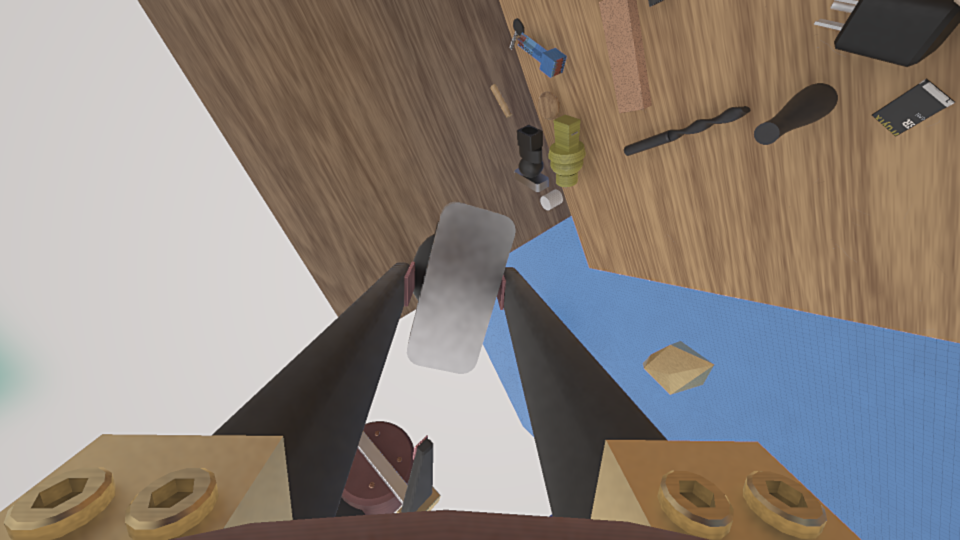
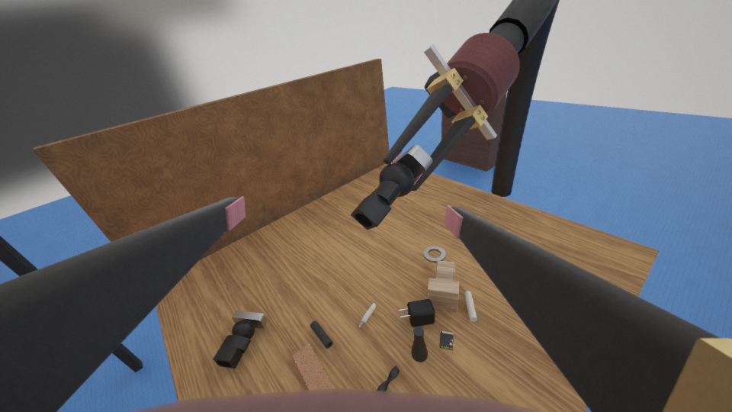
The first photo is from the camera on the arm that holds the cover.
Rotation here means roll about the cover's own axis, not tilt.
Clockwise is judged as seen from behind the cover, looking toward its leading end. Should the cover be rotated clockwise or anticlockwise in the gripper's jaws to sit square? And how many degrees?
13 degrees anticlockwise
